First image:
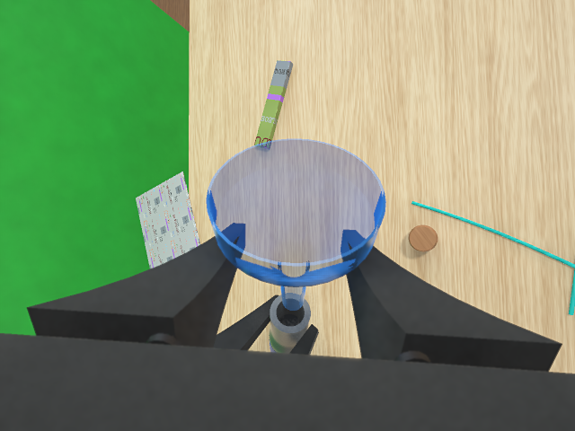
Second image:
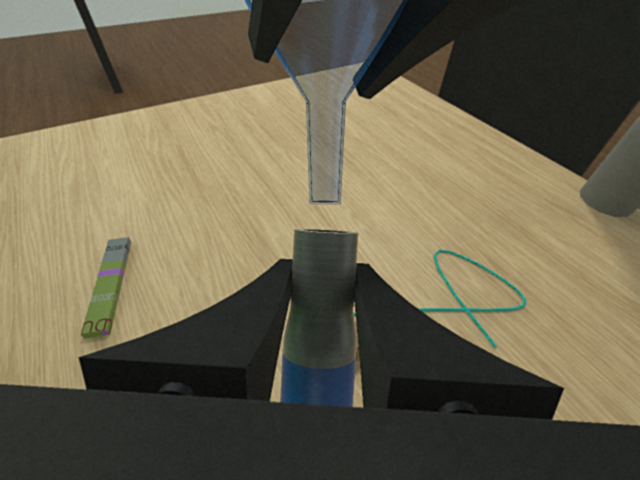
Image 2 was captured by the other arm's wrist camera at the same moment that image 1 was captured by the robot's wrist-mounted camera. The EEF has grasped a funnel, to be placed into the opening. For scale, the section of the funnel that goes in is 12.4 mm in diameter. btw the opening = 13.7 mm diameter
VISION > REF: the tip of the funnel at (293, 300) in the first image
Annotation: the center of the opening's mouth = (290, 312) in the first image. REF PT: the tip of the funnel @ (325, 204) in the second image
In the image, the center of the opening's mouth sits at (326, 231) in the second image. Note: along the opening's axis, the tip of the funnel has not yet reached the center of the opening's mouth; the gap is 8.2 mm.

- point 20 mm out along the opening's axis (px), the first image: (291, 295)
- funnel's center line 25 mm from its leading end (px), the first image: (293, 273)
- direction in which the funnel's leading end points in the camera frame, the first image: [0.00, 0.66, 0.75]
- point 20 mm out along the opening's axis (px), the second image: (329, 164)
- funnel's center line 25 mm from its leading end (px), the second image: (325, 122)
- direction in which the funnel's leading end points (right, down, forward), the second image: [-0.01, 1.00, 0.05]
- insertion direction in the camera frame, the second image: [-0.05, 1.00, 0.08]
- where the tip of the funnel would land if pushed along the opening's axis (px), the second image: (323, 230)
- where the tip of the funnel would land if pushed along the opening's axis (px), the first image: (292, 307)

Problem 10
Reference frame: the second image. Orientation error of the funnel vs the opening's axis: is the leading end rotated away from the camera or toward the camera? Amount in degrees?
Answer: 1.4° toward

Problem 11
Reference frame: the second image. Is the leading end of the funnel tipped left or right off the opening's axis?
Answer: right

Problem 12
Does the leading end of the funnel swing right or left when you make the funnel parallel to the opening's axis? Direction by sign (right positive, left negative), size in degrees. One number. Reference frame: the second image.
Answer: -2.8
